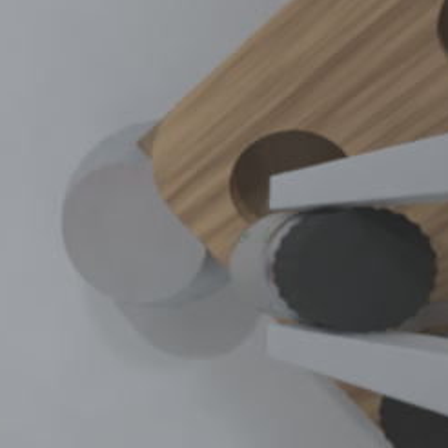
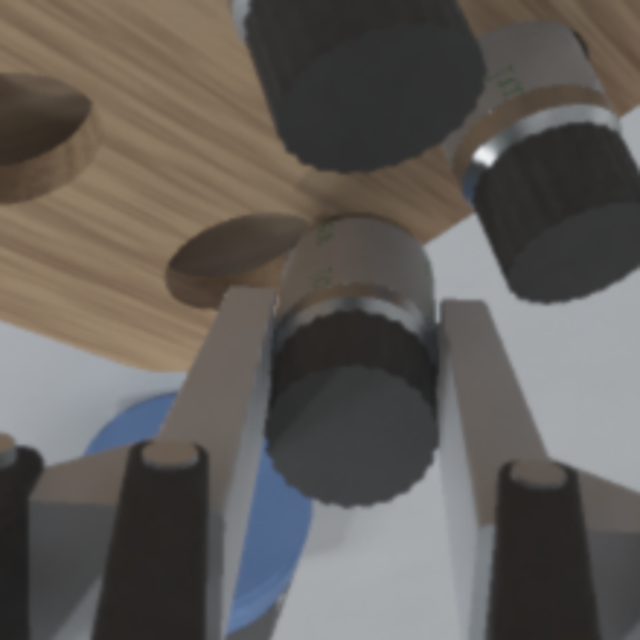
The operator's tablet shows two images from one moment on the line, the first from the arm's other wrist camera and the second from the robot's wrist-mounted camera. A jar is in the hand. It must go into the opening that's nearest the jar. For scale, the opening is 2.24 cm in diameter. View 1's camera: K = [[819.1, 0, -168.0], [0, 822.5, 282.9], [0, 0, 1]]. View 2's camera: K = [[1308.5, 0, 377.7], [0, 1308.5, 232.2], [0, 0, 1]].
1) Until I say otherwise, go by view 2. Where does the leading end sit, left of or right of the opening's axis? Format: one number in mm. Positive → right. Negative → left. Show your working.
Leading end at (358, 272), opening at (245, 263)
Gap along the axis ≈ 4.7 mm
Pushed straight in, it lands at (348, 245)
Its miss has a component of 103.9 px right
Scale that way ≈ 7.21 px/mm
Offset = 103.9 / 7.21 = 14.4 mm
Final answer: 14.4
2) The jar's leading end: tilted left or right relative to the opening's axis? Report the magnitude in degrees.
Right, 12 degrees
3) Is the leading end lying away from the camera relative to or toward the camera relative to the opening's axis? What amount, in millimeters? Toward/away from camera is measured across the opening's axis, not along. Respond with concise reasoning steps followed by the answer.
View 2: leading end at (358, 272), opening at (245, 263)
View 1: leading end at (282, 264), opening at (290, 186)
Let g be the gap along the axis, d the offset away from view 2's camera, and s the offset to the right in view 2
s ≈ 14.4 mm
In view 2 it looks 5.7 mm out along the axis: 0.84 g + 0.55 d - 0.03 s = 5.7
In view 1 it looks 7.1 mm across the axis (right is positive): -0.73 d + 0.69 s = 7.1
Solving: g = 4.8 mm, d = 3.9 mm
Final answer: Away, 3.9 mm
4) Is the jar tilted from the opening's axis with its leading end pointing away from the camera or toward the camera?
Away
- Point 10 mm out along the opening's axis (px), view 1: (280, 200)
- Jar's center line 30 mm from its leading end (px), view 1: (343, 268)
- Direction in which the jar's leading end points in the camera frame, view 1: [0.20, -0.04, 0.98]
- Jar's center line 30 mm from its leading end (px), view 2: (353, 395)
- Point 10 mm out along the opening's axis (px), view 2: (263, 323)
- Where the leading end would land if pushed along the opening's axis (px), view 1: (286, 256)
